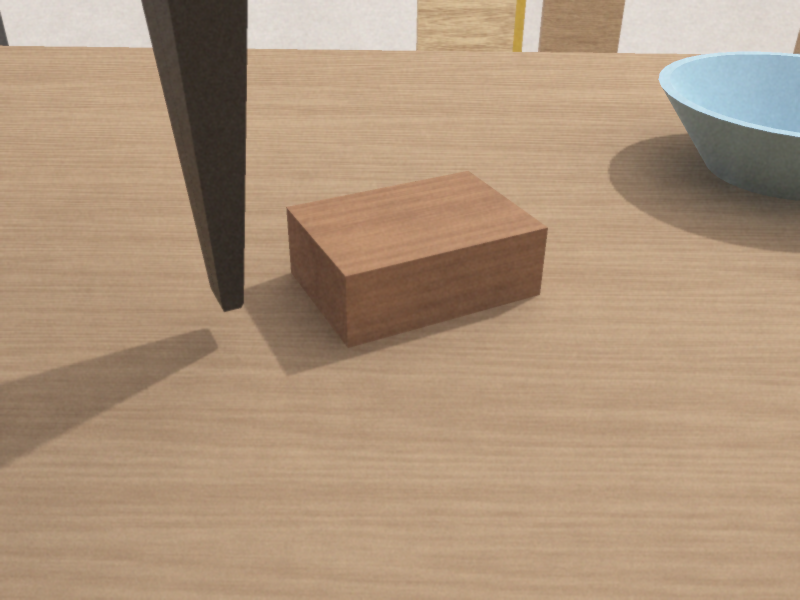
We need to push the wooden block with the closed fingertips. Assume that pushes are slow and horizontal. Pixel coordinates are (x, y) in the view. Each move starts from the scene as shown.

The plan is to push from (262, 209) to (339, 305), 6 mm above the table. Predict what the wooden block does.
It slides, and turns counterclockwise by about 45° (seen from above).

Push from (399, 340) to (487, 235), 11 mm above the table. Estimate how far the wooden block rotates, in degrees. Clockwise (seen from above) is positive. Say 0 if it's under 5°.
-26

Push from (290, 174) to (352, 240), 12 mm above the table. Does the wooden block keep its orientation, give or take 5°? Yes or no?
No

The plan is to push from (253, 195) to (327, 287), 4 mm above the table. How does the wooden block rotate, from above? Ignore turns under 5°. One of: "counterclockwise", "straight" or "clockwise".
counterclockwise

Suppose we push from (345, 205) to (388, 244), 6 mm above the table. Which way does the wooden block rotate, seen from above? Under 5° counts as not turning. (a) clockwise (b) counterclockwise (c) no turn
c

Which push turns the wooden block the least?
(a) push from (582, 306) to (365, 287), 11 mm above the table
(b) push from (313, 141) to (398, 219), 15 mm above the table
(b)
